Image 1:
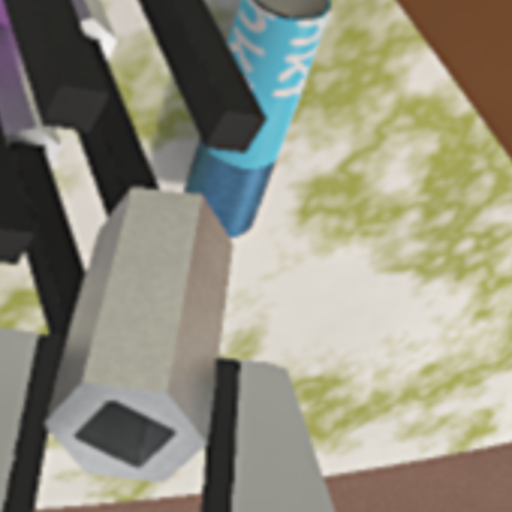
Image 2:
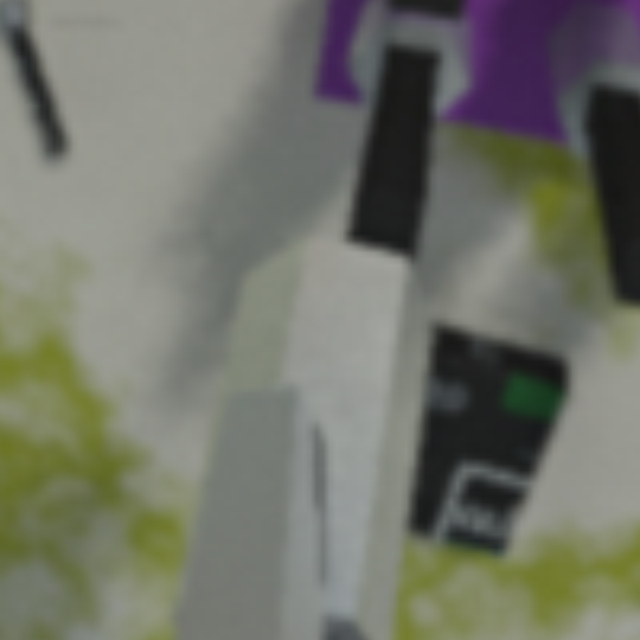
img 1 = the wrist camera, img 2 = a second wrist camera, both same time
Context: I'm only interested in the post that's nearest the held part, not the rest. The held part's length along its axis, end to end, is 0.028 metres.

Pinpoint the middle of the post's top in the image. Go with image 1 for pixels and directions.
(75, 109)

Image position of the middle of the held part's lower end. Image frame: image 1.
(166, 235)

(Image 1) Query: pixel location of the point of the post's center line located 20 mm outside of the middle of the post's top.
(121, 237)

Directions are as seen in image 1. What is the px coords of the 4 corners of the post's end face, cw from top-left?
(60, 85), (110, 93), (89, 132), (40, 125)

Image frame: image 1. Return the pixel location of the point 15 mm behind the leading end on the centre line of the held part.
(145, 334)

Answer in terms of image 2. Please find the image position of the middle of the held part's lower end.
(341, 293)

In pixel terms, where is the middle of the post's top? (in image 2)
(385, 226)

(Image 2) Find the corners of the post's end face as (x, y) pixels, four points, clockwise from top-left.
(354, 186), (427, 199), (414, 265), (343, 252)

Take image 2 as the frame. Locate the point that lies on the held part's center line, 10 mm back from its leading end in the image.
(320, 408)

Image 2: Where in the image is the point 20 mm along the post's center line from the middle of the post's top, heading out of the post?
(368, 331)

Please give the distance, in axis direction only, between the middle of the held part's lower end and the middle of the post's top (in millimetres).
21.6

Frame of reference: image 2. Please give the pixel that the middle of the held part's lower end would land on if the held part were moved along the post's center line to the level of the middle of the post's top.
(363, 183)

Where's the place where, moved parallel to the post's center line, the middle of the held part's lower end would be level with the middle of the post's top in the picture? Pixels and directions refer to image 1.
(110, 98)

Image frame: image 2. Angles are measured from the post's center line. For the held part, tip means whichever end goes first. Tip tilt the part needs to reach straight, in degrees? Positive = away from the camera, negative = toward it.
+27°

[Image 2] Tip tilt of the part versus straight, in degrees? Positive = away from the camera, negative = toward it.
-27°

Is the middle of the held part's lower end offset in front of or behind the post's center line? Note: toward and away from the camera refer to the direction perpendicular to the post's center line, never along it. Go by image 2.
In front

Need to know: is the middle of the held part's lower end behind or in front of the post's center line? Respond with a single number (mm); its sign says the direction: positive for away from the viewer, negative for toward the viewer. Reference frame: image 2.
-3.5

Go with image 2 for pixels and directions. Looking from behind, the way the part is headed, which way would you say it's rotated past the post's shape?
Clockwise.

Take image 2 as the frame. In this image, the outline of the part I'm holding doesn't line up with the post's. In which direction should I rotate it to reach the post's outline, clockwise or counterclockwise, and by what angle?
Counterclockwise, 7°.

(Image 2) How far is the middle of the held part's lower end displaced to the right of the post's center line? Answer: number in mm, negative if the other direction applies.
-2.5
